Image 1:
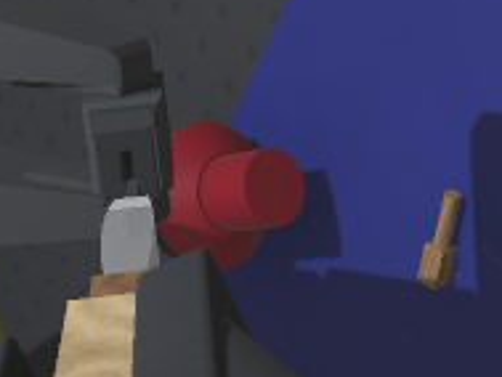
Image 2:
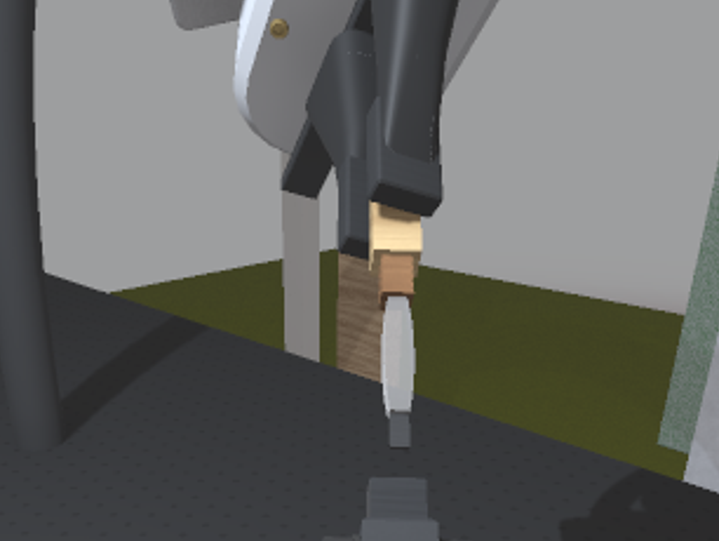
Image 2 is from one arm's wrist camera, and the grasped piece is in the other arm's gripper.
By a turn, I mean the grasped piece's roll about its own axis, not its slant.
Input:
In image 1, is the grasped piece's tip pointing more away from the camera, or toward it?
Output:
Away

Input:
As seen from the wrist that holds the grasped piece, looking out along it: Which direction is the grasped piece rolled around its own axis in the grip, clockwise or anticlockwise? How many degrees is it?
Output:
Clockwise, 19 degrees
